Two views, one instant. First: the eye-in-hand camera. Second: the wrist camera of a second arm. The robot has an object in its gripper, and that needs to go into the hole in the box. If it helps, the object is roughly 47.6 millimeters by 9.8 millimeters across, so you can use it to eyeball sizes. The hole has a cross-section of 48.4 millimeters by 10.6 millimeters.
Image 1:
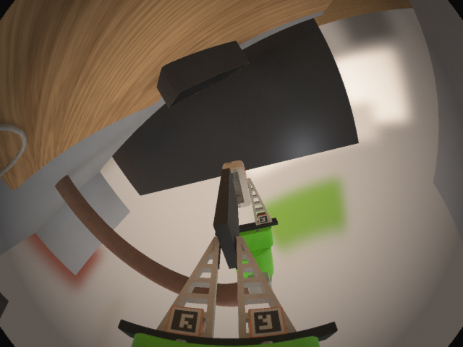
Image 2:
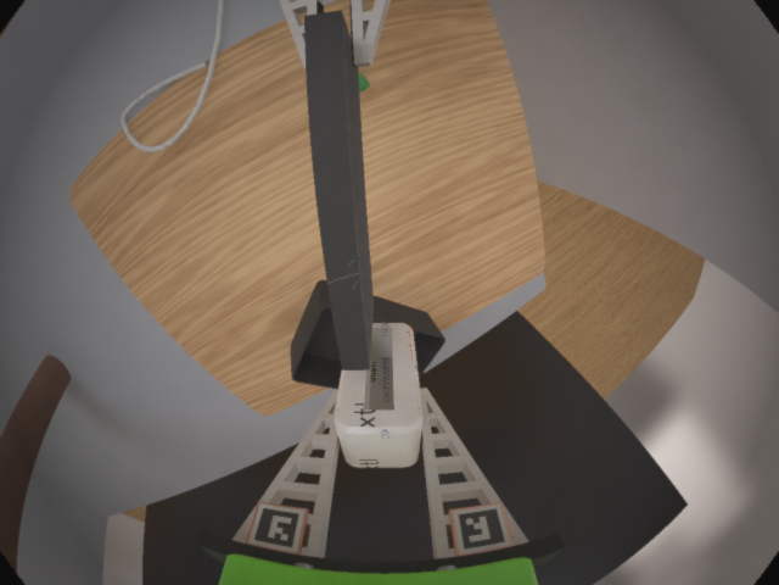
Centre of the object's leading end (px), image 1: [230, 185]
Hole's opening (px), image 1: [237, 188]
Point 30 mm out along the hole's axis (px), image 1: [238, 200]
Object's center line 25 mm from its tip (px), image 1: [229, 194]
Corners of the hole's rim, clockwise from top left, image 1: [229, 173], [237, 171], [244, 202], [237, 204]
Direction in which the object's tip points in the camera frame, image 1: [0.00, -0.35, 0.94]
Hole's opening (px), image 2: [379, 363]
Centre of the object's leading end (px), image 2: [360, 332]
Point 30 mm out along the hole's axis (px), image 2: [376, 300]
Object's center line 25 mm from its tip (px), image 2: [354, 278]
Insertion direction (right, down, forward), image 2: [0.02, 0.87, 0.50]
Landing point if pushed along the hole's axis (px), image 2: [362, 346]
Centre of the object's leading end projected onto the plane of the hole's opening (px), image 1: [230, 183]

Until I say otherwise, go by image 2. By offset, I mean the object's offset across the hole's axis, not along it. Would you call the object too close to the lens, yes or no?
No

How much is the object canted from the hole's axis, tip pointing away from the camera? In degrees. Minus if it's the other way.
-2

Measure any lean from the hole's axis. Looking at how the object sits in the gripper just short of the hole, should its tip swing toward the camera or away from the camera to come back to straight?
Its tip should swing 2° away from the camera.

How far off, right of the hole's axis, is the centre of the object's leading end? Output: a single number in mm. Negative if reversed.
-7

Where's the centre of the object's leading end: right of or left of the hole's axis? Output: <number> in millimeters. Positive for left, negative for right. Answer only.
7

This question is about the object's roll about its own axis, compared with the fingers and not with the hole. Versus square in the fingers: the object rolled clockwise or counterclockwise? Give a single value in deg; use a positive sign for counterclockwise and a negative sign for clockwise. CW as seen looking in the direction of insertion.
11
